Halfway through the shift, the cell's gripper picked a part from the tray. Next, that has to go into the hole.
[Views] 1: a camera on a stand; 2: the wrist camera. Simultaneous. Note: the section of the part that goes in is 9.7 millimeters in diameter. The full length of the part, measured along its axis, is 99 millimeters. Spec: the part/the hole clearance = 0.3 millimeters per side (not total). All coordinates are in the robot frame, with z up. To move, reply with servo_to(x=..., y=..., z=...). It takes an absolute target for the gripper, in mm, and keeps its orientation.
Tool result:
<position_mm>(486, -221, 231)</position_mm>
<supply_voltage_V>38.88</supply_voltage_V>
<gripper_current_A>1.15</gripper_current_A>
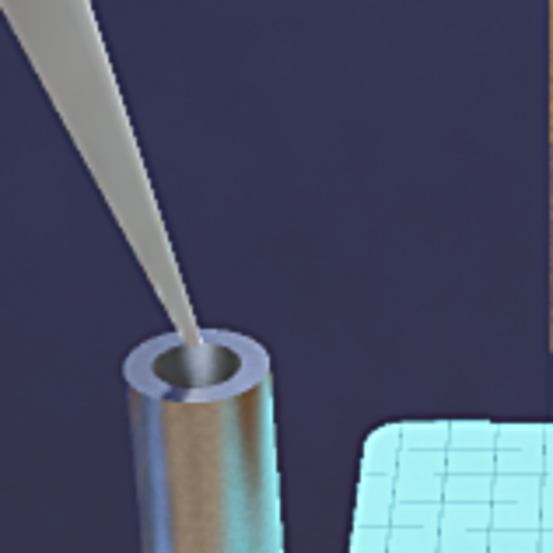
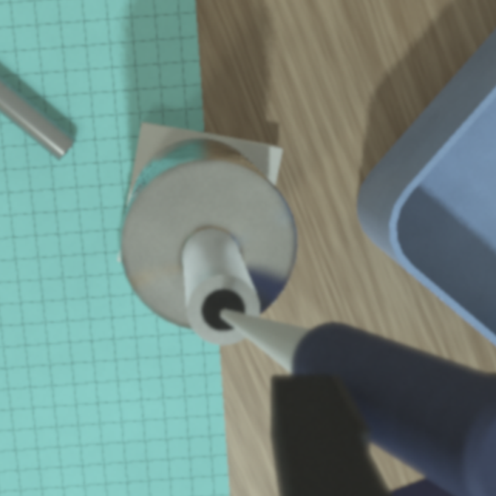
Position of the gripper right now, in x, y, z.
(486, -221, 231)

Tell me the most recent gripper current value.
1.15 A
